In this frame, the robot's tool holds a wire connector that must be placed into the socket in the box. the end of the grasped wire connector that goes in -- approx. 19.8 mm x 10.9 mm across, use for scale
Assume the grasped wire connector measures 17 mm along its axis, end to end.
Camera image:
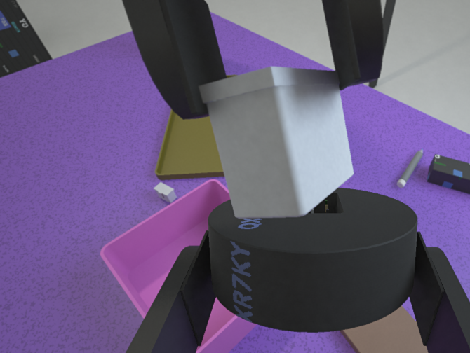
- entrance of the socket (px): (319, 201)
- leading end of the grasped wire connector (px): (301, 193)
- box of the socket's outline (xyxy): [297, 192, 344, 213]
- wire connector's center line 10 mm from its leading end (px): (288, 128)
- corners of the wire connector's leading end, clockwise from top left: (232, 219), (300, 178), (355, 174), (304, 217)
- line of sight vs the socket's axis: 74°

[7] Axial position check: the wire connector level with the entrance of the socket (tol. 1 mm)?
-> no
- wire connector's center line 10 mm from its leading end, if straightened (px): (301, 127)
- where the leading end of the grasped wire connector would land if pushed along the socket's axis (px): (302, 266)

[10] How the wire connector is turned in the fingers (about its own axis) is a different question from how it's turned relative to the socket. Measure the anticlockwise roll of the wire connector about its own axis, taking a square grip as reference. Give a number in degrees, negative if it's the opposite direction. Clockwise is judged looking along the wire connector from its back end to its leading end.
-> -26

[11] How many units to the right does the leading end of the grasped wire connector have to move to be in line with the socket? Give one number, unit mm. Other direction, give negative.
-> 3.5

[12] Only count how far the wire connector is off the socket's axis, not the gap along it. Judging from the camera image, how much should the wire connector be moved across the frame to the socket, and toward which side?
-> 3.5 mm toward the right

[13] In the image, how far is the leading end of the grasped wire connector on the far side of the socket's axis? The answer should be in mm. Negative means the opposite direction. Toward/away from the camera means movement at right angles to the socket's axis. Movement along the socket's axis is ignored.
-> -37.4

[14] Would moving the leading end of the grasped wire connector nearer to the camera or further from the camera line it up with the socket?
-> further

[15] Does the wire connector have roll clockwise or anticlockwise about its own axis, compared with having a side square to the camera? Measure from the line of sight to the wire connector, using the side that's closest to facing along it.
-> clockwise

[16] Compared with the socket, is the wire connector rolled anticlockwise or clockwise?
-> clockwise

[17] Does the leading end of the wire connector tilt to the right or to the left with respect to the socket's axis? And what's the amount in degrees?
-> 11° right

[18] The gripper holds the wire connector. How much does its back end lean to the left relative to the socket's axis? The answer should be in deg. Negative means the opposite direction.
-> 11
